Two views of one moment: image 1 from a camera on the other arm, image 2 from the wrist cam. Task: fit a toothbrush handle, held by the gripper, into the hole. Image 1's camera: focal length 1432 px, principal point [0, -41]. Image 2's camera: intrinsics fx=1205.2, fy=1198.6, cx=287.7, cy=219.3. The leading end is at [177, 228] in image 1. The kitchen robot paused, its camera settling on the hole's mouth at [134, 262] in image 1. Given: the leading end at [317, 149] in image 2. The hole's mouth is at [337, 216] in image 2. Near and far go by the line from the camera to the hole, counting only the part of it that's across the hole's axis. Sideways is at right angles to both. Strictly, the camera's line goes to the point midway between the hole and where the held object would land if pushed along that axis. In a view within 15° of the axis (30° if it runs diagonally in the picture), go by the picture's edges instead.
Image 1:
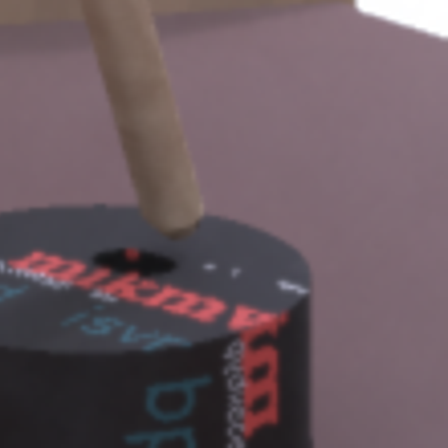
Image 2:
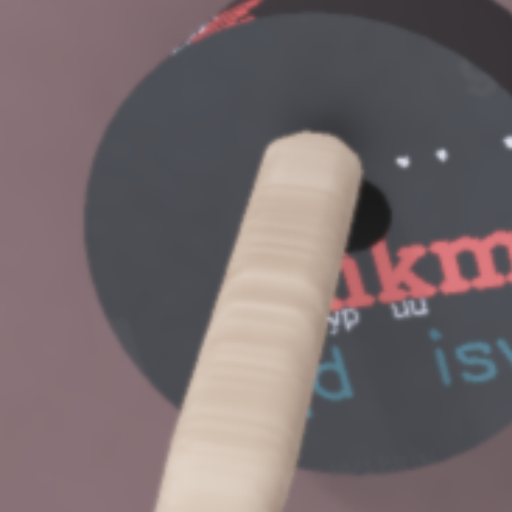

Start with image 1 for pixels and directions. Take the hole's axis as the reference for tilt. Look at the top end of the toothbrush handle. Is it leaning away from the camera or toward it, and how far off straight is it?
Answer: Toward the camera, 12.4 degrees

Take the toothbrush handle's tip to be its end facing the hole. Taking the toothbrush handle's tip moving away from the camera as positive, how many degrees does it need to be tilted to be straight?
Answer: -12.4°

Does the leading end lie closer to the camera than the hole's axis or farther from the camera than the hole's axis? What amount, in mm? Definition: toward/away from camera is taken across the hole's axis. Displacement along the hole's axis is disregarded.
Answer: Farther, 10 mm

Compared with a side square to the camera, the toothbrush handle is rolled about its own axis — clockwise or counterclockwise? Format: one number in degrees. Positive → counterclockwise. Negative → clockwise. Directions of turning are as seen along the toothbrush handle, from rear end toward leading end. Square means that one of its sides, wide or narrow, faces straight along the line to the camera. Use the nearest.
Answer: 26.6

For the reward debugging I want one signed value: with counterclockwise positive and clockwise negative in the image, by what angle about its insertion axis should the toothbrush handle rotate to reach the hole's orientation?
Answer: 20.8°
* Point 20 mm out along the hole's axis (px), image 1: [131, 162]
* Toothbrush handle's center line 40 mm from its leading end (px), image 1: [127, 51]
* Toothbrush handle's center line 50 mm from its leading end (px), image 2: [249, 398]
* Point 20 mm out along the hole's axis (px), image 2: [310, 270]
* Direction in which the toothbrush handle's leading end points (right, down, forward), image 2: [0.19, -0.66, 0.73]
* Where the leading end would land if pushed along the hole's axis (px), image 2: [322, 141]
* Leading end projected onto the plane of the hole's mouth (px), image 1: [177, 246]

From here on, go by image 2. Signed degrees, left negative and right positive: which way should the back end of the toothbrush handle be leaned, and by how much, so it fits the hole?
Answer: -9.5°

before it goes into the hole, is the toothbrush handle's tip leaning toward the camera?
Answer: yes

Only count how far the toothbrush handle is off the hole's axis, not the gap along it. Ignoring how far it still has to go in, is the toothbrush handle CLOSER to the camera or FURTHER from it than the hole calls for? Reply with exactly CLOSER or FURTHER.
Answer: CLOSER

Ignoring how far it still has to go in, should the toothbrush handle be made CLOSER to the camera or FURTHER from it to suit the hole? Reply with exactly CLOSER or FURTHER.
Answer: FURTHER
